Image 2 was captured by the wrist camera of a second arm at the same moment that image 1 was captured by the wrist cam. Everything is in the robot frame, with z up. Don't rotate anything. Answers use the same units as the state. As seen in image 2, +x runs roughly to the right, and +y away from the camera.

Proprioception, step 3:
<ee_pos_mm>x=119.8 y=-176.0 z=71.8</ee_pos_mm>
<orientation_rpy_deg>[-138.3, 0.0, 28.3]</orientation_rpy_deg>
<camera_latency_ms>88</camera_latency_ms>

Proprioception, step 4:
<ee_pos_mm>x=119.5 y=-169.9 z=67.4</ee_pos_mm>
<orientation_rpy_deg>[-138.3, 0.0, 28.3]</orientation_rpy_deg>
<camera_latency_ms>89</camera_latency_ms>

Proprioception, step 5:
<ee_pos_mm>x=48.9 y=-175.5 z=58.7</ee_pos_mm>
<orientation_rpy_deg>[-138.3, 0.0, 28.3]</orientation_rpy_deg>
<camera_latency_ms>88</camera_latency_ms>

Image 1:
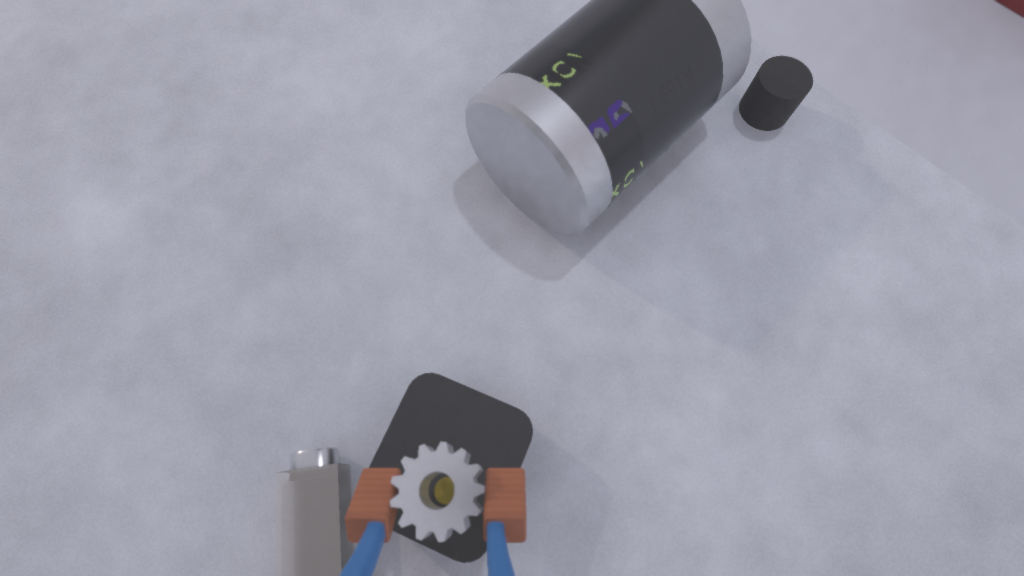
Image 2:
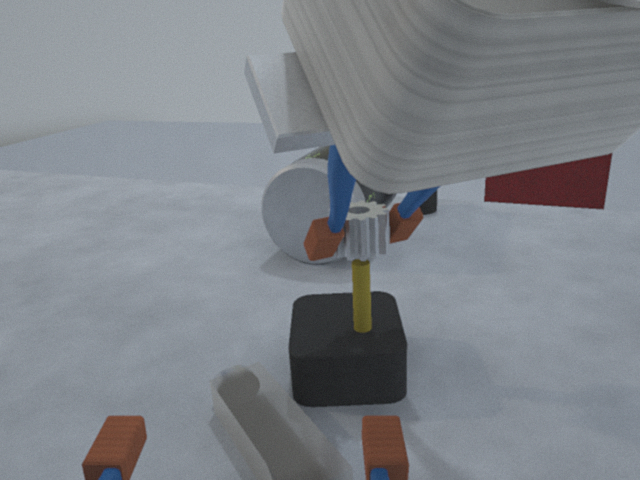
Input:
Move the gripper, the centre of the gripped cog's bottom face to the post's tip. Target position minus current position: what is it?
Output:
x=0.2 y=-0.1 z=-5.4

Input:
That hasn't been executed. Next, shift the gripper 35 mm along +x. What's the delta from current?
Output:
x=35.0 y=0.0 z=0.0
